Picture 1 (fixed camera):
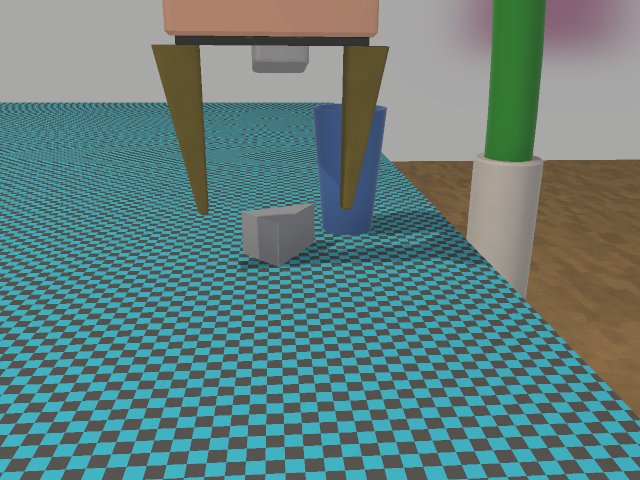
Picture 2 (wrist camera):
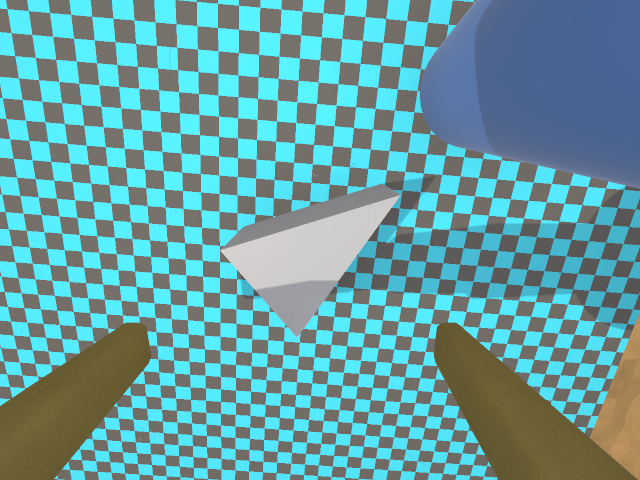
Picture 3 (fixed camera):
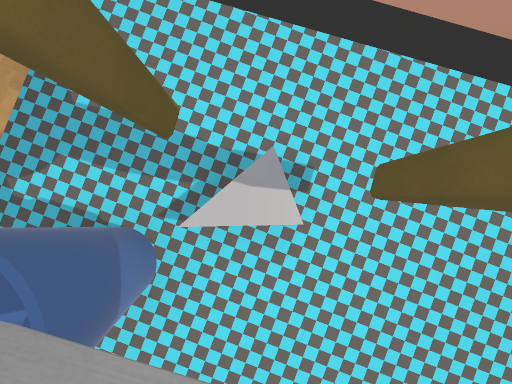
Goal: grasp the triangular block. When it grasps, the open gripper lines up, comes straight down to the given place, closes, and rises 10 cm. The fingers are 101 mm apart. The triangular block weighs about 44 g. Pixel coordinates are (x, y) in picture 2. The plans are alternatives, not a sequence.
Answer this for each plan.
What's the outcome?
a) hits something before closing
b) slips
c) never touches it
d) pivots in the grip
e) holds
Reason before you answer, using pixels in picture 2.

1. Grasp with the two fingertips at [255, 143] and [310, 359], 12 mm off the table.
Way in: clear.
The fingers overlap it by 24 mm from their tips.
Width at the pads: 41 mm
Once gripped, the pads press on it head-on.
Weight: about 44 g
Center of mass: [306, 249], 13 mm horizontally from the middle of where it's gripped
The pads can hold that.
Answer: e

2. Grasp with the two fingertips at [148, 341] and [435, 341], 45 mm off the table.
Way in: clear.
Between the pads: nothing. They close 9 mm short of it.
Answer: c
